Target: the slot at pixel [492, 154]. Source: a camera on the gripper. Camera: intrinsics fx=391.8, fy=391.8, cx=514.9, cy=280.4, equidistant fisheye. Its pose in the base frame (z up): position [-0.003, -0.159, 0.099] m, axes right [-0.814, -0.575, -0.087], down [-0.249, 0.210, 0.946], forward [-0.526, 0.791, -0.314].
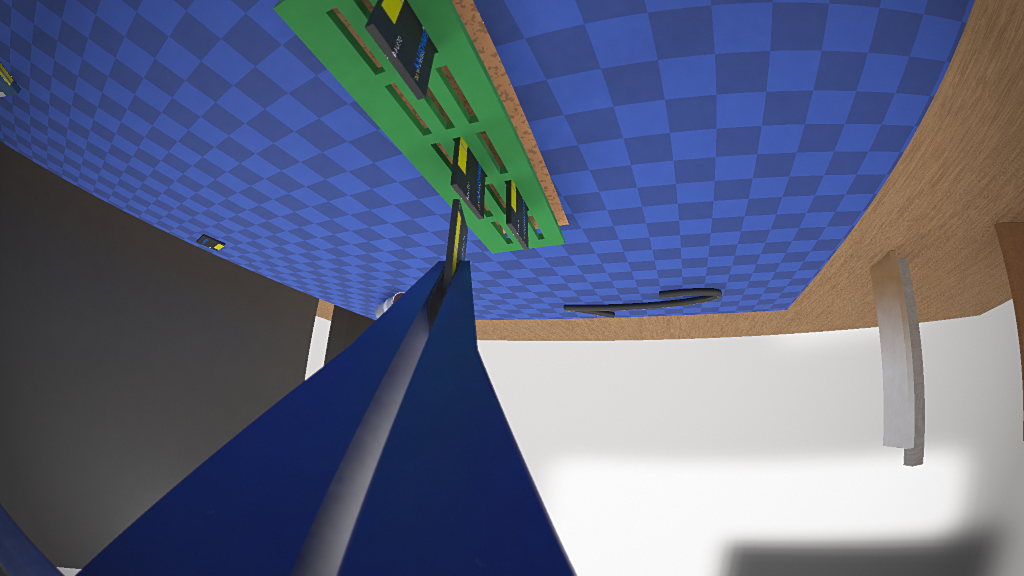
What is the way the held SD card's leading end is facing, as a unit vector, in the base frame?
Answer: [0.06, -0.04, -1.00]

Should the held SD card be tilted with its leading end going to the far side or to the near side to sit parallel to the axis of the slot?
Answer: Far side

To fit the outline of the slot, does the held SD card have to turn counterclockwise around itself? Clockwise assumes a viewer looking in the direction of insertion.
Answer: Yes

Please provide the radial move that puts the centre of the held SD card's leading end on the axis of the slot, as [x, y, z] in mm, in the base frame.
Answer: [-8.5, -4.7, -0.9]

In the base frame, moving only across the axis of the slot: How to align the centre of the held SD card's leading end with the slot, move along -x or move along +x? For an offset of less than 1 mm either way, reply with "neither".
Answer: -x

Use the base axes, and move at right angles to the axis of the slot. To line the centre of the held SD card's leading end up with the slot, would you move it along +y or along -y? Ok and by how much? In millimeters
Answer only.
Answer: 4.7 mm -y

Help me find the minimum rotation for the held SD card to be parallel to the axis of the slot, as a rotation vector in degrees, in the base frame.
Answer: [6, 0, 0]

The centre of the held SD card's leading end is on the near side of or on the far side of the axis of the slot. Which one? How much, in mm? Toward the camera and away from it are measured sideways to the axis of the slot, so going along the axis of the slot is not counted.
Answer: 0.0 mm

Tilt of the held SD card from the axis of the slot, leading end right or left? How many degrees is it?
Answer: 3° right

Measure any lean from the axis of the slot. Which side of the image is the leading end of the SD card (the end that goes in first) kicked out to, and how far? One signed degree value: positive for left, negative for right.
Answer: -3°

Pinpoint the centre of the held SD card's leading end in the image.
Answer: (461, 215)

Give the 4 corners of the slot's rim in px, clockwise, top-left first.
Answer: (475, 133), (484, 130), (508, 172), (499, 174)

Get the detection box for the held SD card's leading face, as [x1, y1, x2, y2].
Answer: [452, 198, 468, 229]

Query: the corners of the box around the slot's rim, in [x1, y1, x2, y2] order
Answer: [475, 130, 508, 174]

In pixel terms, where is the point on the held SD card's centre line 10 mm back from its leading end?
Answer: (457, 244)

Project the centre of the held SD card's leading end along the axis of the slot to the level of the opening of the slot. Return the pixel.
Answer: (465, 152)

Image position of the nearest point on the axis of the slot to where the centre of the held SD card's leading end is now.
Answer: (491, 216)

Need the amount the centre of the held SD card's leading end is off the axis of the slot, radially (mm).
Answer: 9.8

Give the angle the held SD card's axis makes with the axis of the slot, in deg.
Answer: 7
